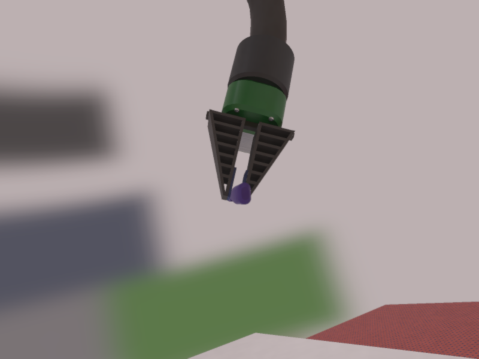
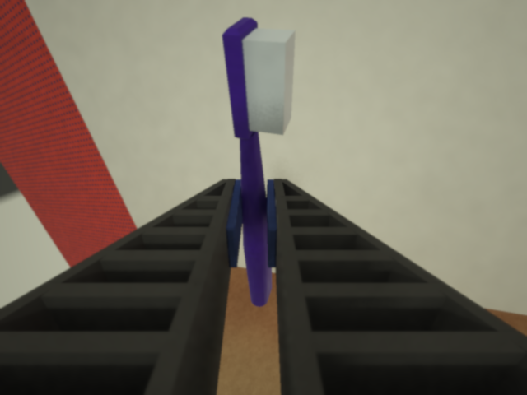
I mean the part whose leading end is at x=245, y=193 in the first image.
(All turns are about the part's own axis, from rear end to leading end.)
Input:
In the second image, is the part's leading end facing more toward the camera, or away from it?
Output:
Away
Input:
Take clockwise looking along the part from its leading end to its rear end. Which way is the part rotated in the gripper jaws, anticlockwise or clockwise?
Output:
Anticlockwise
